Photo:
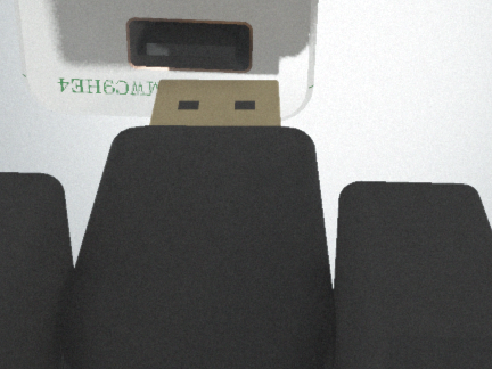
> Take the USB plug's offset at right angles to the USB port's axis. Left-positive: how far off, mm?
-4.4 mm
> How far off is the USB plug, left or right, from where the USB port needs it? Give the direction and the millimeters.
4.4 mm right
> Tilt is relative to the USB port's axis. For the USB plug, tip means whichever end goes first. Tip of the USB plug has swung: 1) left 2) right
1
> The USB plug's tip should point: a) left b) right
b
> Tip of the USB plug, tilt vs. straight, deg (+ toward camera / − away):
2°
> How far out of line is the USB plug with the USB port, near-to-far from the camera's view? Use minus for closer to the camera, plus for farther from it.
+2.1 mm
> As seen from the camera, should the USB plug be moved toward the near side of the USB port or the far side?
near
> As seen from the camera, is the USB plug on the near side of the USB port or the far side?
far
